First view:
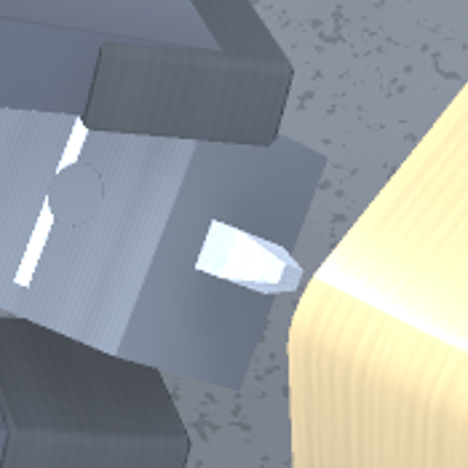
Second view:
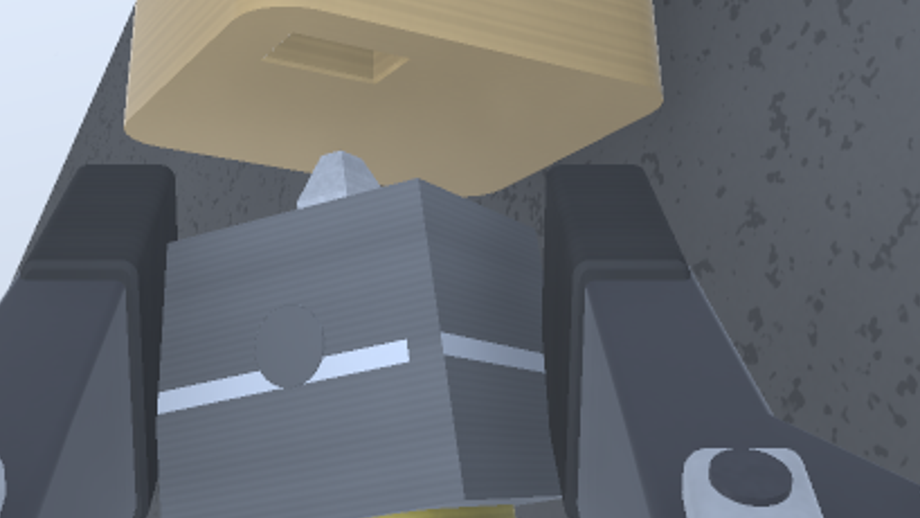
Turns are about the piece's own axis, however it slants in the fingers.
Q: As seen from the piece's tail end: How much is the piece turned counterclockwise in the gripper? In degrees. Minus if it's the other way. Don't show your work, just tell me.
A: +26
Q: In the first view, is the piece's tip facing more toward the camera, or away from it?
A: toward
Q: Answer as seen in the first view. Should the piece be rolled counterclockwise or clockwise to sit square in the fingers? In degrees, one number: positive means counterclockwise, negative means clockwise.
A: +26
